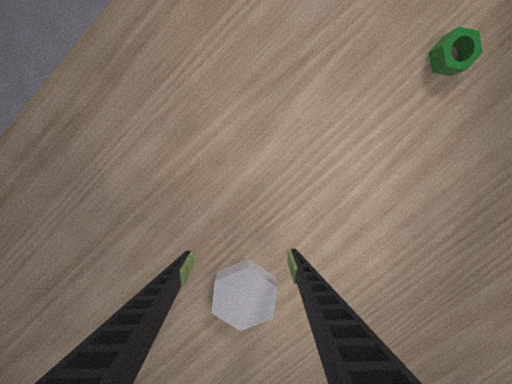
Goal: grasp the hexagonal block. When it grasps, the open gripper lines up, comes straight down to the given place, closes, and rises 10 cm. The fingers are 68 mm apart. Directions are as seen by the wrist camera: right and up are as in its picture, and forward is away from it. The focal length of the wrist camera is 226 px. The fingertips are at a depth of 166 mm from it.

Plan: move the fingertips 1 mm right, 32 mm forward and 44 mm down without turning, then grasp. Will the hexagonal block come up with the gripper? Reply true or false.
true
